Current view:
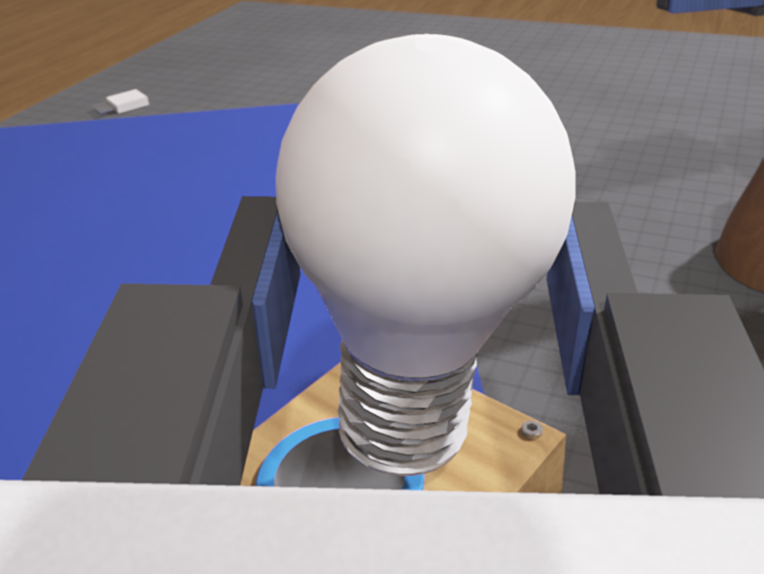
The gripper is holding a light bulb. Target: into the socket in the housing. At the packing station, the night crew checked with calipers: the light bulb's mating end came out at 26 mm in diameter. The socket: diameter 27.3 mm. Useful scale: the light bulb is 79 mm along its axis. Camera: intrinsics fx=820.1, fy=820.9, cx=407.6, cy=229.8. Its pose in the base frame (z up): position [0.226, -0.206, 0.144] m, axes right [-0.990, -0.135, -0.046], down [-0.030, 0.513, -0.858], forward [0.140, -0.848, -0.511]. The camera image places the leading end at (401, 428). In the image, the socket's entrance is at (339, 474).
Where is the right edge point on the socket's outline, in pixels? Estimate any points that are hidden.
(404, 467)
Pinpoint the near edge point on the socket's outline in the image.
(342, 528)
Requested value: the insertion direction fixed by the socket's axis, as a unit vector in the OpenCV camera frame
[0.05, 0.86, 0.51]
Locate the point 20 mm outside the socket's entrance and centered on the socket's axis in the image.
(330, 402)
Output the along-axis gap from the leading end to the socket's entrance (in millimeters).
12.8 mm
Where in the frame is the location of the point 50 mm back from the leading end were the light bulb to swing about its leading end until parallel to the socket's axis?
(386, 210)
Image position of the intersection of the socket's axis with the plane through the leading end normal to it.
(334, 429)
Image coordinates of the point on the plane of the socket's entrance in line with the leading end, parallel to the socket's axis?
(404, 474)
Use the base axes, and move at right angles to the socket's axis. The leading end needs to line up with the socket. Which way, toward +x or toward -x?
+x
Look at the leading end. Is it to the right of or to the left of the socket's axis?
Right
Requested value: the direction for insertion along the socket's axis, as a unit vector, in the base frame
[0.00, 0.00, -1.00]
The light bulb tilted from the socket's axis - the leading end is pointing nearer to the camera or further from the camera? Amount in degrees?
Further, 3 degrees
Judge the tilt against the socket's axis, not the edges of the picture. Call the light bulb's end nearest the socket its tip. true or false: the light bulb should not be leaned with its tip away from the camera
true
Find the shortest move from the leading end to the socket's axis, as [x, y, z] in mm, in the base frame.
[13.4, 1.5, 0.0]
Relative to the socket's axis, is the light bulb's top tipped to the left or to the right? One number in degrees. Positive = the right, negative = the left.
7
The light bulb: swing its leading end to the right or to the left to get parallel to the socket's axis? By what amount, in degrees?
Right, 7 degrees
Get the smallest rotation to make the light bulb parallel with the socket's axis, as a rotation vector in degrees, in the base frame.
[1, 7, 0]
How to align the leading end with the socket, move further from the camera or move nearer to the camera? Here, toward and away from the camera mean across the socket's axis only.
Further
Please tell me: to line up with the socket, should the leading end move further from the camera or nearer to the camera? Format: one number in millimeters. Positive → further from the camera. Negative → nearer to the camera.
1.8
